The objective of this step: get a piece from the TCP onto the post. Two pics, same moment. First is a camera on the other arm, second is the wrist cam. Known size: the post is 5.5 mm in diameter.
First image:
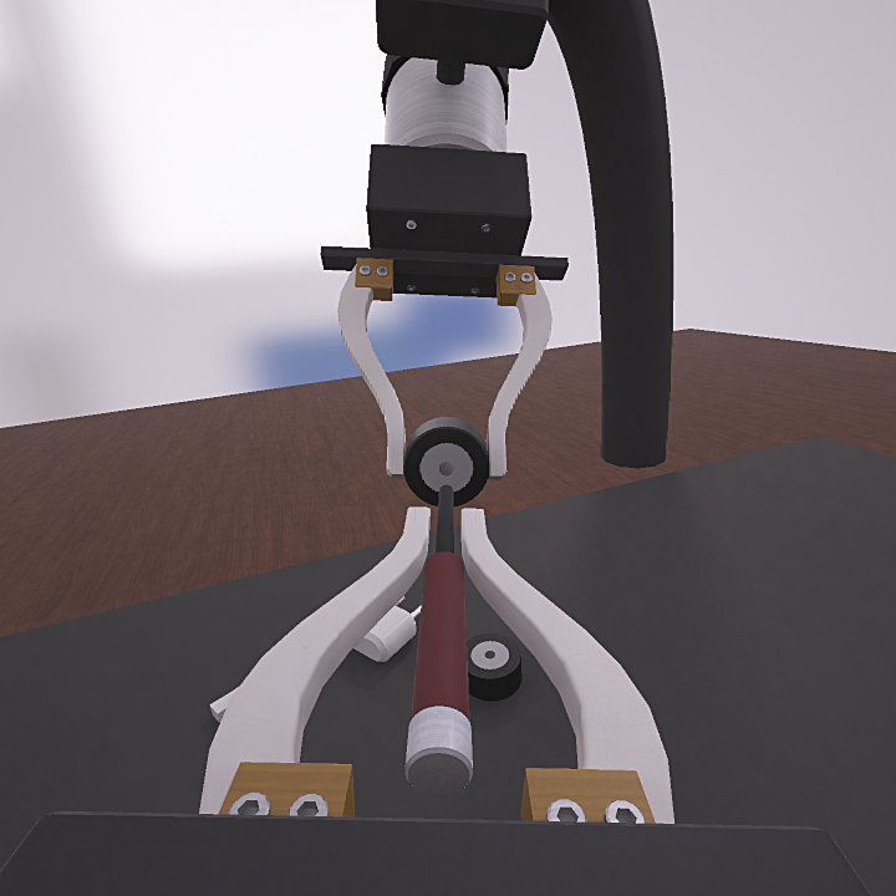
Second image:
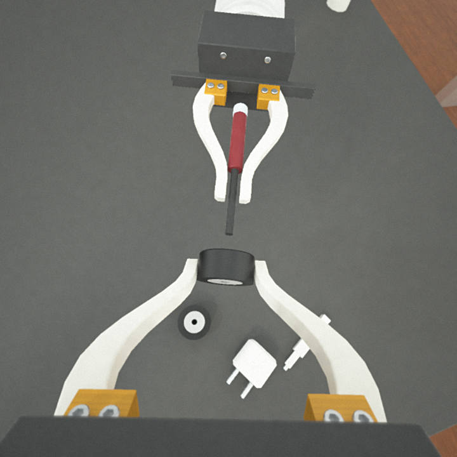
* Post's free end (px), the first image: [446, 491]
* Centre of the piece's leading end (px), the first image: [446, 468]
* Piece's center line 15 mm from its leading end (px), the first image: [446, 456]
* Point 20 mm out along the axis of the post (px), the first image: [446, 470]
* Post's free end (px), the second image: [228, 234]
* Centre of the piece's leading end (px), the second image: [227, 255]
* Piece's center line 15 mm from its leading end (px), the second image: [225, 279]
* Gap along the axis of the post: 15.1 mm
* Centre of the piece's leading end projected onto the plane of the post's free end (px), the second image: [229, 232]
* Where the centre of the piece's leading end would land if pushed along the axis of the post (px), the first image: [446, 484]
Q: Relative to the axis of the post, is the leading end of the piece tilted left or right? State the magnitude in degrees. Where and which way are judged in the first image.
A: 0°
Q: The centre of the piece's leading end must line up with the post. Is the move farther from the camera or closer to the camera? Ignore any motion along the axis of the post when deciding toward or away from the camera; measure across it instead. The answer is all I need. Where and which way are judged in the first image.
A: Farther
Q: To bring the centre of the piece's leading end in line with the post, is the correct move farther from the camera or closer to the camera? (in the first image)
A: Farther
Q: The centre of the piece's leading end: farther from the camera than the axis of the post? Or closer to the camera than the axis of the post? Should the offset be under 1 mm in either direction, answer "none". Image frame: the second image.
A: Closer
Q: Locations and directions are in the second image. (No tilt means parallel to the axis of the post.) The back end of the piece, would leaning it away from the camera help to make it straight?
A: No
